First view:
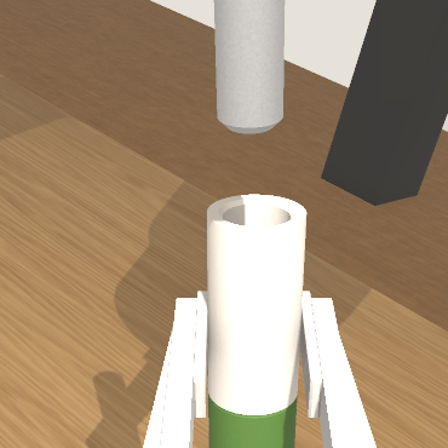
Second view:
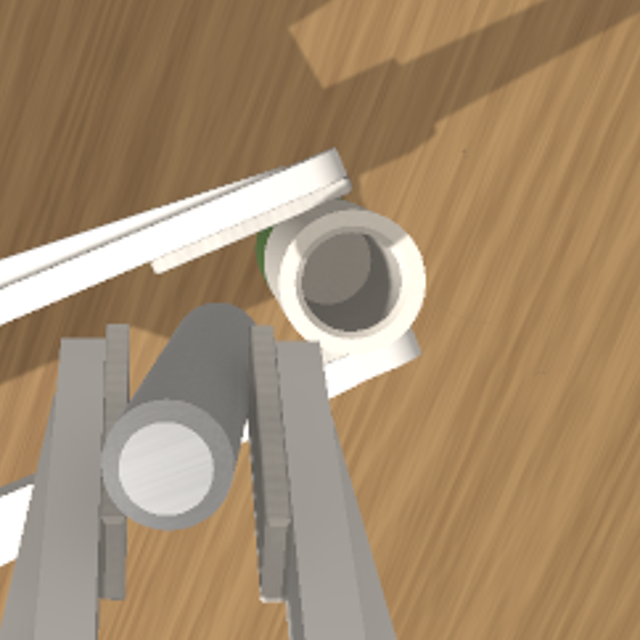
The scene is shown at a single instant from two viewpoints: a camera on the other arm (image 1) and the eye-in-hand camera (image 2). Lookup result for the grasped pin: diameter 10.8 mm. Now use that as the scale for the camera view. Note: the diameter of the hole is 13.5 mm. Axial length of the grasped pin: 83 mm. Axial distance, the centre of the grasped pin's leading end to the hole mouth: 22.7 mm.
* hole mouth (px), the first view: (256, 212)
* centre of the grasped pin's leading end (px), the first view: (250, 125)
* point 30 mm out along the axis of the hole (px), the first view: (260, 55)
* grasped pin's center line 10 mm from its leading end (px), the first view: (249, 64)
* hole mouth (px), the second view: (352, 282)
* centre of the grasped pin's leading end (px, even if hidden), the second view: (218, 344)
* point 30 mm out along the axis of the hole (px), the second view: (376, 303)
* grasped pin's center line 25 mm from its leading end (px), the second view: (207, 371)
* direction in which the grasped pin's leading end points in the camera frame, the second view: [0.10, -0.15, 0.98]
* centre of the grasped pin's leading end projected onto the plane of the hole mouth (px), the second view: (214, 325)
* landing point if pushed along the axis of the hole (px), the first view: (248, 251)

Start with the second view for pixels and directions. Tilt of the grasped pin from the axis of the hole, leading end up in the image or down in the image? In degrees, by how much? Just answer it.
0 degrees

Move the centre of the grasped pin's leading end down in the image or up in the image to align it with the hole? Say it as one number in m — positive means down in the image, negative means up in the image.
-0.0058

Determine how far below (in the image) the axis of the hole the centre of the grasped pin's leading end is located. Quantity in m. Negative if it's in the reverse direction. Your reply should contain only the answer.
0.0058

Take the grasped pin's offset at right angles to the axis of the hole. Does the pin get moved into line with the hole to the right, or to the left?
right
